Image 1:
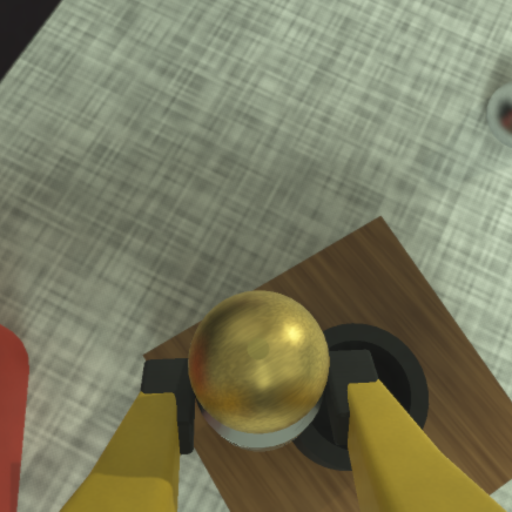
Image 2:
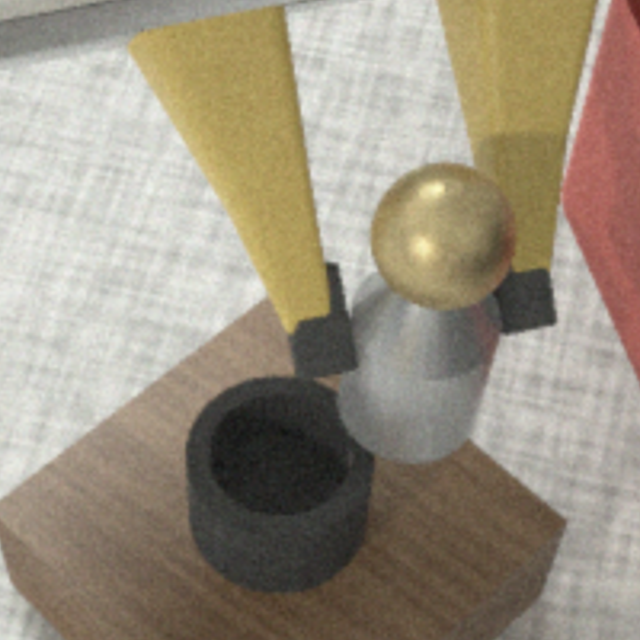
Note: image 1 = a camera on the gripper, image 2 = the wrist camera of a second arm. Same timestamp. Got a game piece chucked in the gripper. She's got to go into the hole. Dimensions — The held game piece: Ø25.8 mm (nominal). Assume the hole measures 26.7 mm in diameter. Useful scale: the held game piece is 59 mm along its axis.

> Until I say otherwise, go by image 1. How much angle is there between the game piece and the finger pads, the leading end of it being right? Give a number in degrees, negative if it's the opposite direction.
+2

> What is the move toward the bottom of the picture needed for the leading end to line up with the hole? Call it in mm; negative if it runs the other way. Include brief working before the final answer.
Leading end at (260, 393), hole at (357, 394)
Gap along the axis ≈ 8.0 mm
Pushed straight in, it lands at (259, 397)
Its miss has a component of 3.3 px toward the bottom of the picture
Scale that way ≈ 4.19 px/mm
Offset = 3.3 / 4.19 = 0.8 mm
Answer: -0.8

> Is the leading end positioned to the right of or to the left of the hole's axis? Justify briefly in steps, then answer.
Leading end at (260, 393), hole at (357, 394)
Gap along the axis ≈ 8.0 mm
Pushed straight in, it lands at (259, 397)
Its miss has a component of 98.0 px left
Scale that way ≈ 4.08 px/mm
Offset = 98.0 / 4.08 = 24.0 mm
Answer: Left

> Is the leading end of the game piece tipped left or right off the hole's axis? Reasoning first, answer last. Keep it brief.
Leading end at (260, 393)
50 mm back along its center line: (258, 358)
If it were straight, that would be at (267, 359)
The difference has a component of 9.1 px left
At about 6.2 px/mm, that's 9.1 / 6.2 = 1.5 mm
Its tail end leans asin(1.5 / 50) = 2° that way, so its leading end points right
Answer: Right
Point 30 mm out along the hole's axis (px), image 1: (381, 378)
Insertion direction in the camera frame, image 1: [-0.06, 0.33, 0.94]
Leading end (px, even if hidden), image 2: (407, 405)
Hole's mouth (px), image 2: (280, 453)
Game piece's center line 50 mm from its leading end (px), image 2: (445, 227)
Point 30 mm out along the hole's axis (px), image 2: (283, 360)
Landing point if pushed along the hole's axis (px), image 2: (403, 428)
